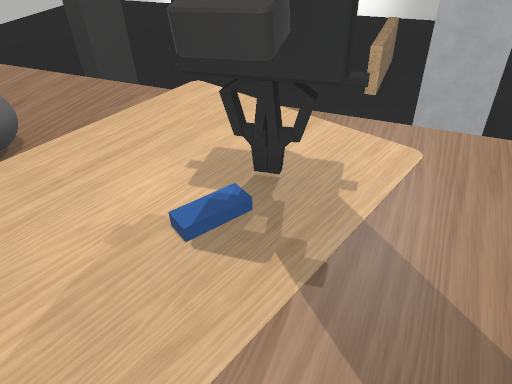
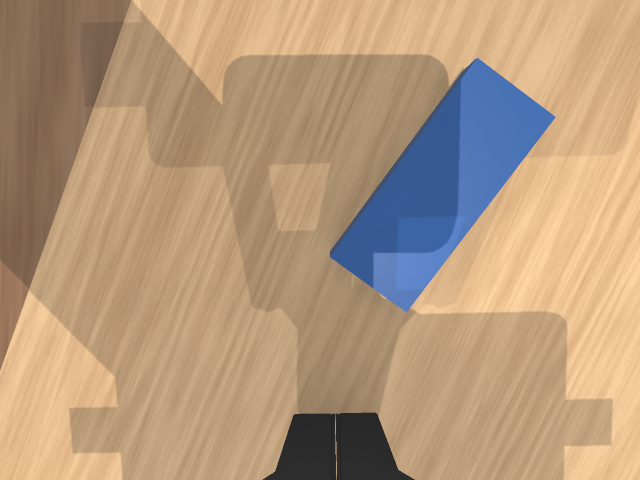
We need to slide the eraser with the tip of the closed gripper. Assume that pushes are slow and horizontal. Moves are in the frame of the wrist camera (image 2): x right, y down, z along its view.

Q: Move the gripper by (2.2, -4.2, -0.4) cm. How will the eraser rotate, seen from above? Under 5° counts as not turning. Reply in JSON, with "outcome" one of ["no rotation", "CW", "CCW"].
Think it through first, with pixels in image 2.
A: The push goes from (335, 431) to (429, 258).
In image 2, it goes mostly up.
The center of mass is at (434, 188).
The push's line passes right of the center of mass.
Pushing up, right of the center of mass, turns it counterclockwise.
Answer: {"outcome": "CCW"}
